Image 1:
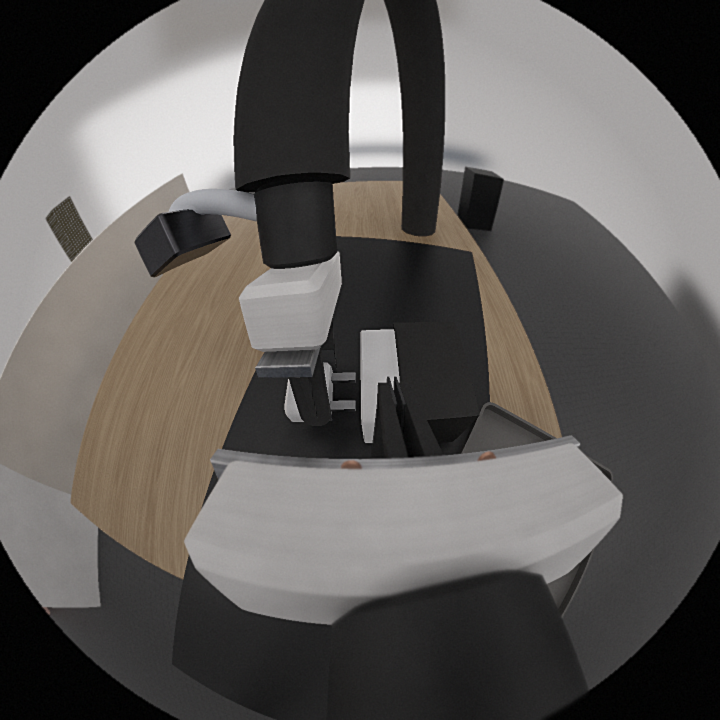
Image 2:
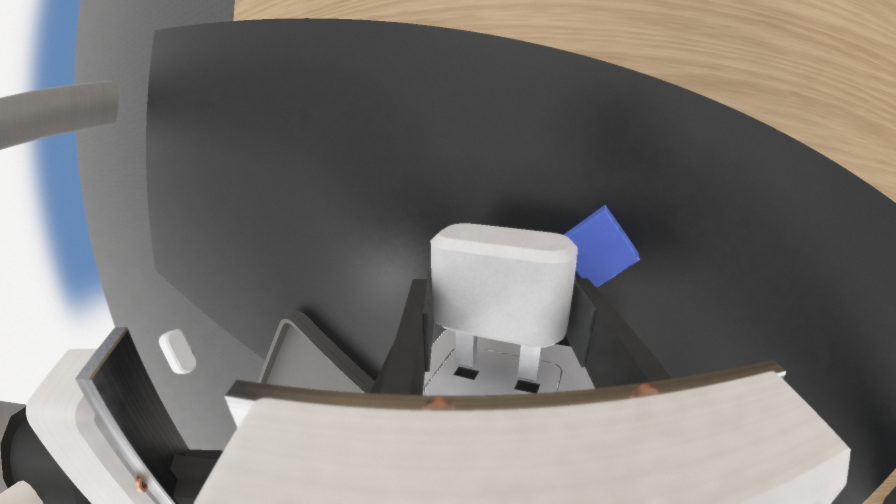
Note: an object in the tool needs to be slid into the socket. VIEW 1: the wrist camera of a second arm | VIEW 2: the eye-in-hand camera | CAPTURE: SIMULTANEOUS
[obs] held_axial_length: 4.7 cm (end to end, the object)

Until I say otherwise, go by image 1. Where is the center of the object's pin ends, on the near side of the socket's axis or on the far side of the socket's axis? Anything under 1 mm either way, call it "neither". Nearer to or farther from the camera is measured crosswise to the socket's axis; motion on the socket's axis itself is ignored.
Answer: neither

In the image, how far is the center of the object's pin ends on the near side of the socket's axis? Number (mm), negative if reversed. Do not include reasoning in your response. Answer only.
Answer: 0.2

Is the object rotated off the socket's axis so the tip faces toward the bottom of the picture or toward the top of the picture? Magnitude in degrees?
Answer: 0°

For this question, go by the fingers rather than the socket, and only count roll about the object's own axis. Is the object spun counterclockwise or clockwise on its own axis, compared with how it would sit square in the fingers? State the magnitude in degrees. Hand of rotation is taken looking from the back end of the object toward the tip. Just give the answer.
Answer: Clockwise, 23°
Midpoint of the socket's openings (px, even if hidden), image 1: (362, 390)
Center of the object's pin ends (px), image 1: (356, 391)
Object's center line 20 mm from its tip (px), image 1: (327, 391)
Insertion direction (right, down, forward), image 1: [1.00, -0.03, -0.04]
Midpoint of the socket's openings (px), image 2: (496, 380)
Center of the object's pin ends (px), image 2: (496, 370)
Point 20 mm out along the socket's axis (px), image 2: (500, 330)
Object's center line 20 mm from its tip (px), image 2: (499, 319)
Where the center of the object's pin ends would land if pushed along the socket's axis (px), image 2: (495, 379)
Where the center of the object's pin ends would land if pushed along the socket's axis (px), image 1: (362, 391)
